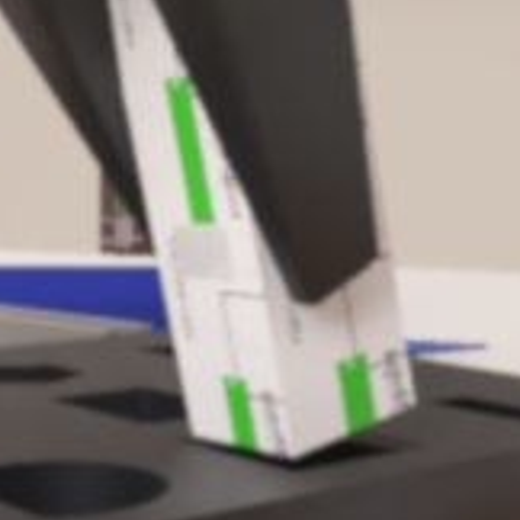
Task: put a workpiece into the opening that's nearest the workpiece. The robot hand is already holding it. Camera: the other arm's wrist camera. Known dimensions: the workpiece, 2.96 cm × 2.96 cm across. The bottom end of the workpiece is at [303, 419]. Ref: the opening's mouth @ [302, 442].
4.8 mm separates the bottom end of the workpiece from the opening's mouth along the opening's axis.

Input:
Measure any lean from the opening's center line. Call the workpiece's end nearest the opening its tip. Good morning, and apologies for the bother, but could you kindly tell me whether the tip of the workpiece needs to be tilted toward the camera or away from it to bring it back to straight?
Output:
Toward
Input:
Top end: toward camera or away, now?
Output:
toward
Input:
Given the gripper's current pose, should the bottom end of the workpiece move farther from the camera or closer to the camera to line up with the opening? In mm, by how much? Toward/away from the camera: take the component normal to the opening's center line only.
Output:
Can't tell exactly from this view: somewhere between 1.0 mm closer and 12.0 mm farther. A closer look or another angle would help.
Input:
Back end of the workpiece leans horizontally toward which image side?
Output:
Left
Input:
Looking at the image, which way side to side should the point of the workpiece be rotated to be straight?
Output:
Left
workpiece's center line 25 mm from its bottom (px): [280, 289]
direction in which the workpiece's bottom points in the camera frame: [0.16, 0.94, 0.30]
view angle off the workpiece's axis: 73°
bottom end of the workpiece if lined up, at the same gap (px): [302, 417]
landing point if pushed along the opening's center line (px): [303, 445]
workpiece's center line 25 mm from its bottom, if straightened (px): [304, 285]
